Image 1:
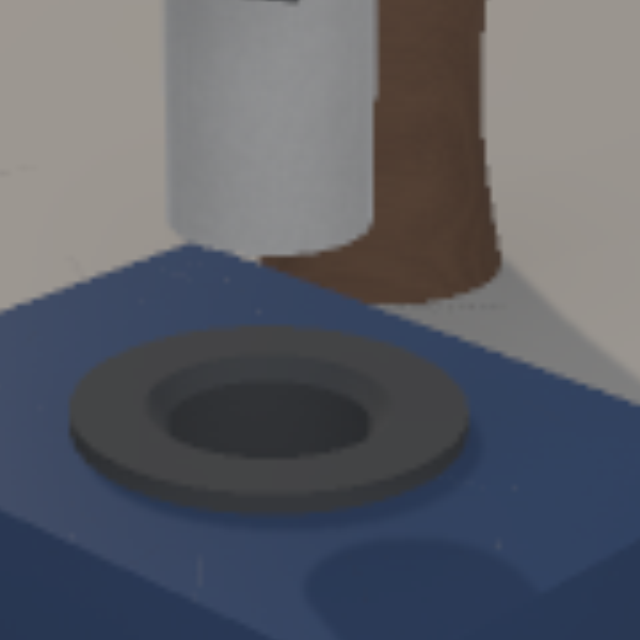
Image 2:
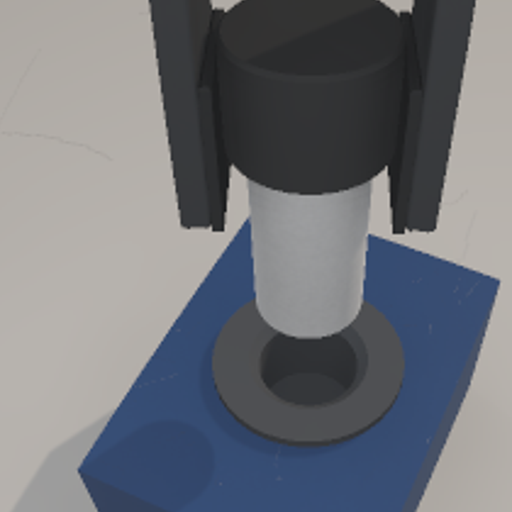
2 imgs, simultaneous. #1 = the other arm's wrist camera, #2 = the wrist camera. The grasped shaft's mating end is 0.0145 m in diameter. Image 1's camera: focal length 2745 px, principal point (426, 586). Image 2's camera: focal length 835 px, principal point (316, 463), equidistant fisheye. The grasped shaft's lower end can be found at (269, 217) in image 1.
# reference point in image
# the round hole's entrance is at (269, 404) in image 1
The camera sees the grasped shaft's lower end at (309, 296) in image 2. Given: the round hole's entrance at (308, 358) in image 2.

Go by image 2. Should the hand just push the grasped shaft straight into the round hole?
Yes. It's lined up and straight, so guide it straight in.
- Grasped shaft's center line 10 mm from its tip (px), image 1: (269, 79)
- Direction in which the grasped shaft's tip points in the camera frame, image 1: [-0.03, 0.88, 0.48]
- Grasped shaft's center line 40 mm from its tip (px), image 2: (310, 47)
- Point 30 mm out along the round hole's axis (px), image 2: (310, 215)
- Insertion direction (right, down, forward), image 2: [-0.01, 0.48, 0.88]
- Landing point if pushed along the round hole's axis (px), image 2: (308, 357)
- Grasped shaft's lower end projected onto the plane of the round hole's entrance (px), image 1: (268, 404)
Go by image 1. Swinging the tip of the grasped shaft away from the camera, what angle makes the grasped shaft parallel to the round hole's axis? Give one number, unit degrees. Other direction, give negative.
0
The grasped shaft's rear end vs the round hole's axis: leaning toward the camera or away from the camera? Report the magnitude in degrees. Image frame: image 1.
0 degrees
